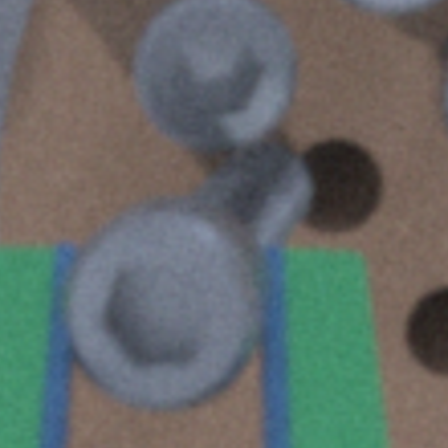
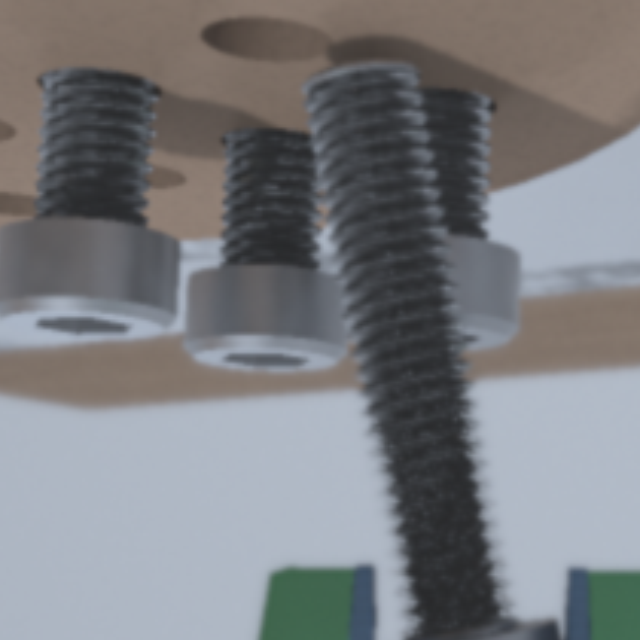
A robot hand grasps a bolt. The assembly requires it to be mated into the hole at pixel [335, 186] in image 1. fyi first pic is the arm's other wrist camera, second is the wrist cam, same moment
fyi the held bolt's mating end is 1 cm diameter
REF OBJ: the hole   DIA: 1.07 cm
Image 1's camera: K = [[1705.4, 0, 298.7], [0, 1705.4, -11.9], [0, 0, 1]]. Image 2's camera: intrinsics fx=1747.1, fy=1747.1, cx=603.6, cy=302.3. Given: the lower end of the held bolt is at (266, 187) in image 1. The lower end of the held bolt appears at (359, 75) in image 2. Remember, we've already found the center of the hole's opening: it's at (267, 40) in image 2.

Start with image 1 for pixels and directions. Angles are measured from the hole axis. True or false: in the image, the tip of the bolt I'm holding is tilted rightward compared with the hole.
True
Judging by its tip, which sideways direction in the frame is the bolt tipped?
Right
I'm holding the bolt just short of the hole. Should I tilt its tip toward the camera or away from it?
Toward the camera.
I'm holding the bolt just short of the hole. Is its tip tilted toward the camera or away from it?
Away from the camera.
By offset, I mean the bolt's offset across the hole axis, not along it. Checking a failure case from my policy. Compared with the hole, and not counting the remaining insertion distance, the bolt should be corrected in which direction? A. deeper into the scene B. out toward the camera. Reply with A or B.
A
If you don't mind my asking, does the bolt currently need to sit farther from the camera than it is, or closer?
farther
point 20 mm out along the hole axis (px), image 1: (353, 239)
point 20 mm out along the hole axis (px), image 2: (255, 279)
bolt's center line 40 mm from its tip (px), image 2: (448, 560)
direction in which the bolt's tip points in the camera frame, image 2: [-0.19, -0.98, 0.11]
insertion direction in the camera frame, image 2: [0.01, -0.98, 0.20]
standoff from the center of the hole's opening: 2.6 mm
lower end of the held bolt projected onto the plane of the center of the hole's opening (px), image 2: (360, 45)
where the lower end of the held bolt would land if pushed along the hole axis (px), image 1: (265, 181)
